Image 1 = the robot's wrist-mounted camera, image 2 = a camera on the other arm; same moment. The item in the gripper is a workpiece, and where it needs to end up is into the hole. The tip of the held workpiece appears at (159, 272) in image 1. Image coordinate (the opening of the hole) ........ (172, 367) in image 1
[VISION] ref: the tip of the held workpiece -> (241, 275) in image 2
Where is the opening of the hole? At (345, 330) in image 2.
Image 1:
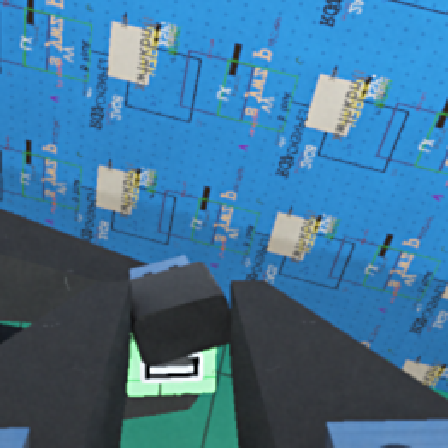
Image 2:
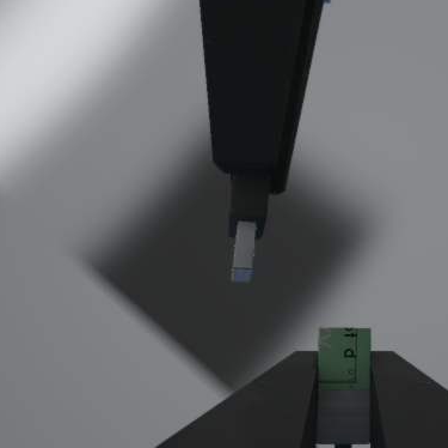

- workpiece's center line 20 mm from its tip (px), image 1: (174, 307)
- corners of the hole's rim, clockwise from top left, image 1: (144, 358), (199, 355), (199, 376), (144, 379)
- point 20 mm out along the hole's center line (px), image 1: (176, 411)
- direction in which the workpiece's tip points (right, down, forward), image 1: [-0.23, -0.04, 0.97]
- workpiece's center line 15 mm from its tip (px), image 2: (247, 217)
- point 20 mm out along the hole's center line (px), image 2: (346, 249)
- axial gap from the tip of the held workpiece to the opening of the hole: 12.6 mm
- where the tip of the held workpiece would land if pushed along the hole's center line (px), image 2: (237, 329)
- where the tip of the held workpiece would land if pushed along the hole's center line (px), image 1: (157, 254)
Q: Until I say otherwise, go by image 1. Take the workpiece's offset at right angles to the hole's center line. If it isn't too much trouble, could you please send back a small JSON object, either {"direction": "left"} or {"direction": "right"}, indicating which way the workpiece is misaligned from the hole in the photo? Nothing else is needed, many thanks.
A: {"direction": "left"}
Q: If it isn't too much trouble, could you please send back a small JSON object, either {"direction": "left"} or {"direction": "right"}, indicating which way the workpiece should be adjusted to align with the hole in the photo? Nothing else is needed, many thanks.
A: {"direction": "right"}
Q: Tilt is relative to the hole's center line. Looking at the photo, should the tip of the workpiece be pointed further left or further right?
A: It should be pointed further right.
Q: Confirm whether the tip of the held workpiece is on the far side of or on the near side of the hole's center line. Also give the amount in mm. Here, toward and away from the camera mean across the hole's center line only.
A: near side, 25.7 mm
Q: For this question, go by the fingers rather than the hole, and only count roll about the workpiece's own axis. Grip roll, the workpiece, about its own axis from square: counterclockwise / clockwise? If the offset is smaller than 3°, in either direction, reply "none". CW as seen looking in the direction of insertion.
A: counterclockwise
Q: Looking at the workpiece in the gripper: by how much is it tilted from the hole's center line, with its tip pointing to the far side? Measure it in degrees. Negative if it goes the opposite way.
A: -1
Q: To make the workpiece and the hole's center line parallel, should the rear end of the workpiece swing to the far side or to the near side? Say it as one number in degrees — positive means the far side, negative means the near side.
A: -1
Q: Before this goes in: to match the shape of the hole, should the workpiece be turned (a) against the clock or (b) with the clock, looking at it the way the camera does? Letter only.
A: b
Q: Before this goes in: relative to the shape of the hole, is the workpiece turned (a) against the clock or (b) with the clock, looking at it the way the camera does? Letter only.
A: a
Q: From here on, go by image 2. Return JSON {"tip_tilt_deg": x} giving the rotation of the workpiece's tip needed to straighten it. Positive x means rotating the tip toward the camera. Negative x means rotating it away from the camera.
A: {"tip_tilt_deg": -6}
